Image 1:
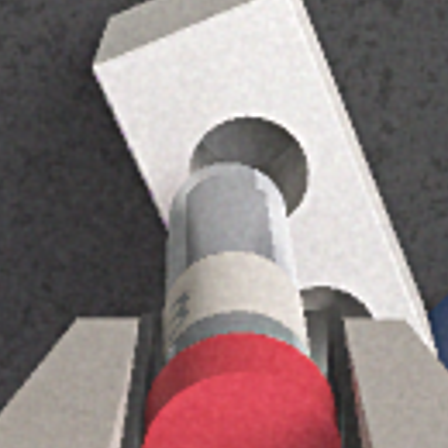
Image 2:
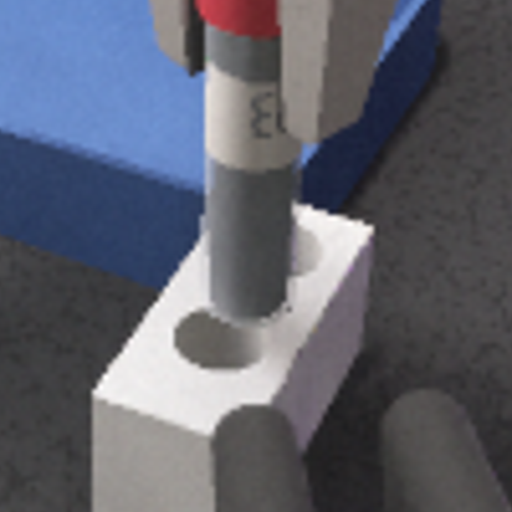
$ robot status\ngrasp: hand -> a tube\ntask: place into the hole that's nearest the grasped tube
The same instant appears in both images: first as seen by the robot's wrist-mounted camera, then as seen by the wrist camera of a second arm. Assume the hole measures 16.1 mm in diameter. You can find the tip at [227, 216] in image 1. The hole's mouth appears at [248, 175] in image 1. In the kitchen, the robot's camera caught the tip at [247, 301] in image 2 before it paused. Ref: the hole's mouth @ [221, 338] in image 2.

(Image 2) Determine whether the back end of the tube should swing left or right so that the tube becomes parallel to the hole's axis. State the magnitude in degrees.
Right, 1.2°
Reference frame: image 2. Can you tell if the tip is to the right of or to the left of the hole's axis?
Right
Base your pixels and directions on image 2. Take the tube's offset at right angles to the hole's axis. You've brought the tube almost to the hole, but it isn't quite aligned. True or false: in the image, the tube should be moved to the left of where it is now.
True
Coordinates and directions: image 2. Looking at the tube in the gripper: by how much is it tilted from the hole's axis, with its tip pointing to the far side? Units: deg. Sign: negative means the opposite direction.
-1.1
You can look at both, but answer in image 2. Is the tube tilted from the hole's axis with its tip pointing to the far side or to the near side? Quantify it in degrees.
Near side, 1.1°
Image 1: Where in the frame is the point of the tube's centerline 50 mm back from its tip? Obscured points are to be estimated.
[238, 388]
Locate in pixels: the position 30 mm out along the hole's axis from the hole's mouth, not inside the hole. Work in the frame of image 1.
[249, 256]
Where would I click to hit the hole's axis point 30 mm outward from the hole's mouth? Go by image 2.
[229, 197]
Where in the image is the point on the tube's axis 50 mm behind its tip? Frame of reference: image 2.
[258, 44]
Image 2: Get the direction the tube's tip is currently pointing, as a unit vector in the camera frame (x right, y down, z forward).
[0.01, 0.81, 0.58]
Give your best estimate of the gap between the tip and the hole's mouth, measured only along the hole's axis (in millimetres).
8.4 mm
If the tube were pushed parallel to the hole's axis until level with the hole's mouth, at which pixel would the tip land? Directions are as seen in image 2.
[244, 339]
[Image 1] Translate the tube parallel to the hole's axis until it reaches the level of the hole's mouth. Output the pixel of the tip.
[228, 195]
